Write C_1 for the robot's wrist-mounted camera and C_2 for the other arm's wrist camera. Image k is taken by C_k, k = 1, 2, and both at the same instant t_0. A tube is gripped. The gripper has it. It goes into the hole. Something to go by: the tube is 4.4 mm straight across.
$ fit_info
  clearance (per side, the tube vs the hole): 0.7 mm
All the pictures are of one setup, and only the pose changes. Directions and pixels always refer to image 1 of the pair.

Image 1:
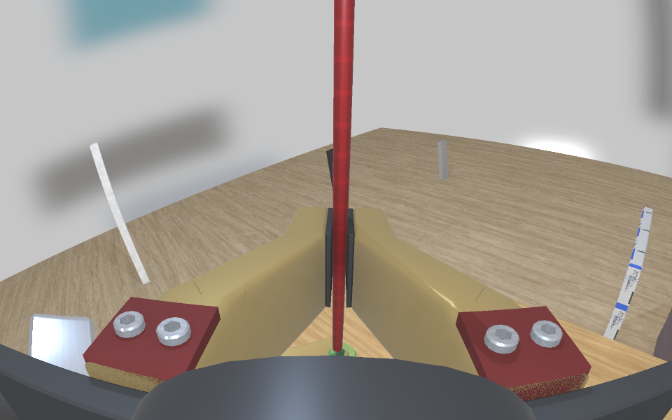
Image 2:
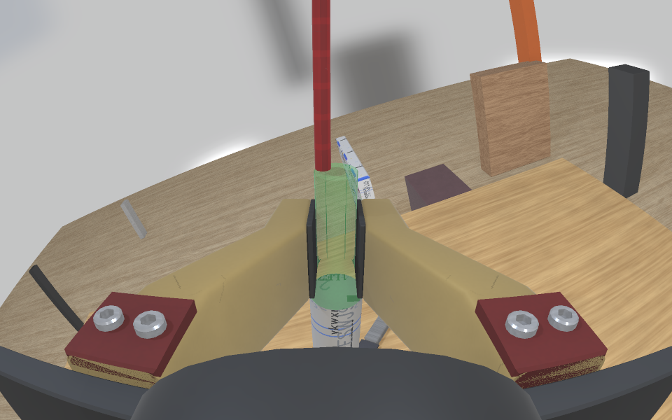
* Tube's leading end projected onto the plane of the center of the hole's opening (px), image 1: (337, 348)

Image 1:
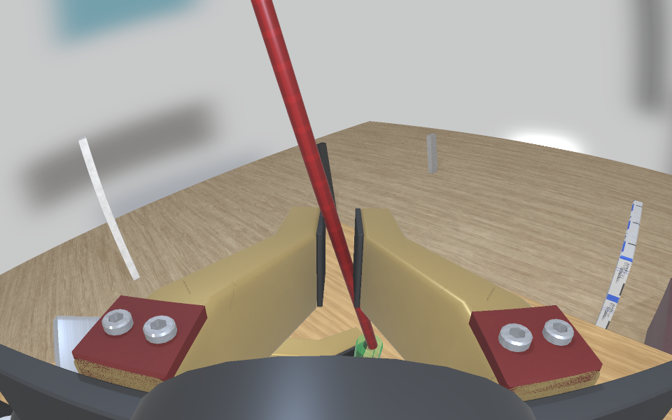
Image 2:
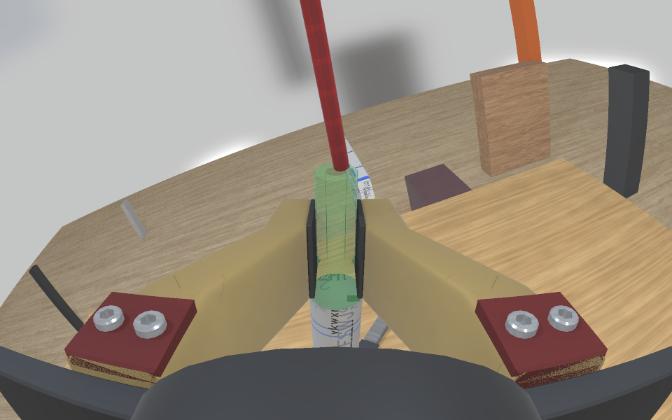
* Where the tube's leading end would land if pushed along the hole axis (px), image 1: (372, 346)

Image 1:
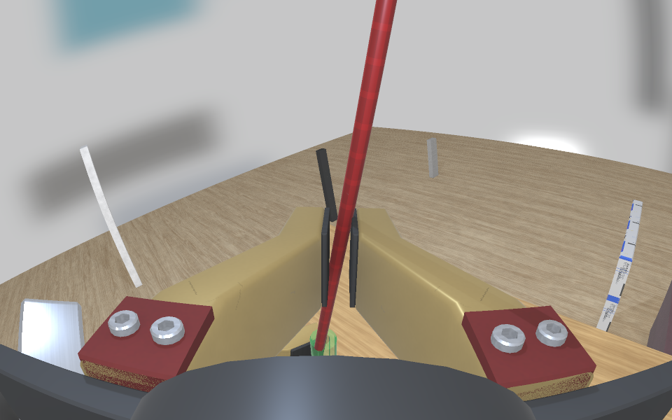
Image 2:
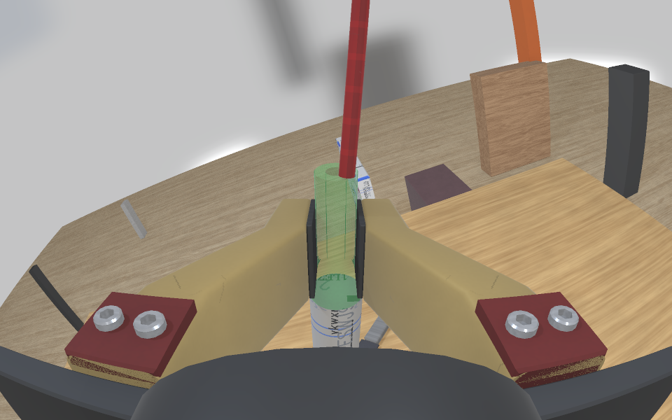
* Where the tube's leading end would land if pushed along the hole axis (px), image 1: (319, 347)

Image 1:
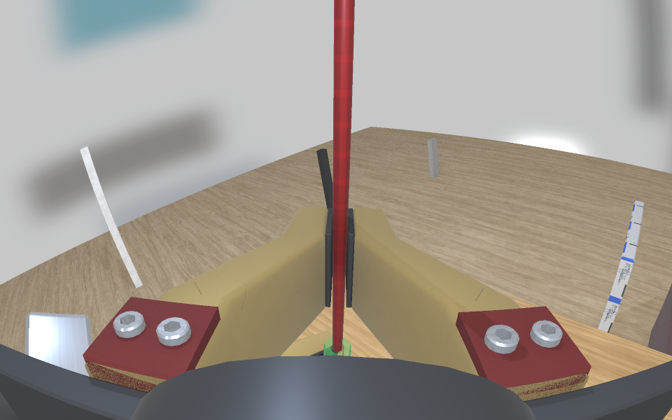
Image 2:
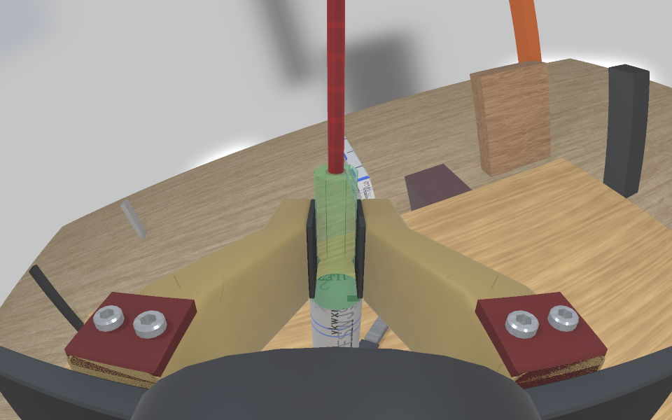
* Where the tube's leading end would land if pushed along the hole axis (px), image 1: (337, 347)

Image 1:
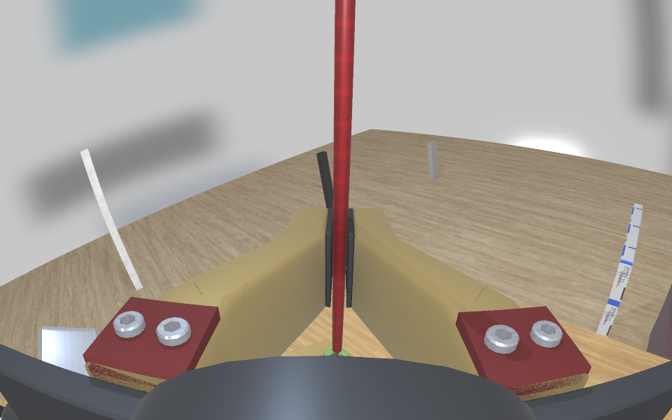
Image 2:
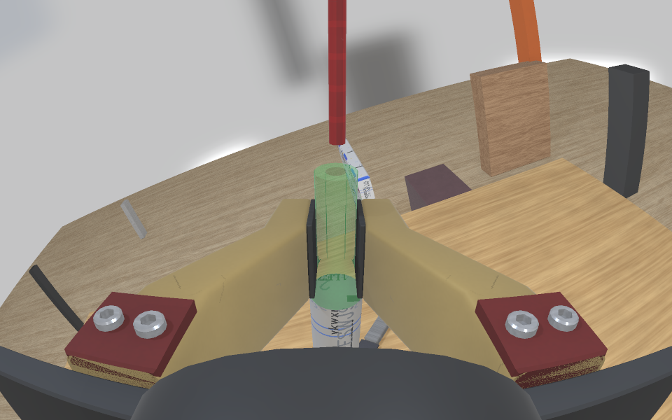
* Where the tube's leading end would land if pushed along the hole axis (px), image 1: (336, 357)

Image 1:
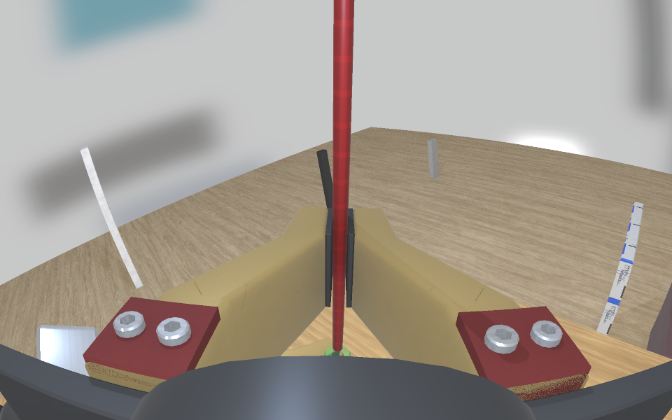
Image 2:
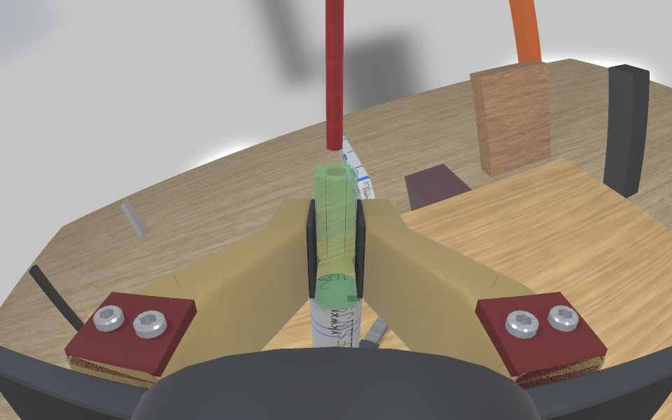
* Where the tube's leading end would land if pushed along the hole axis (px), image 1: (337, 354)
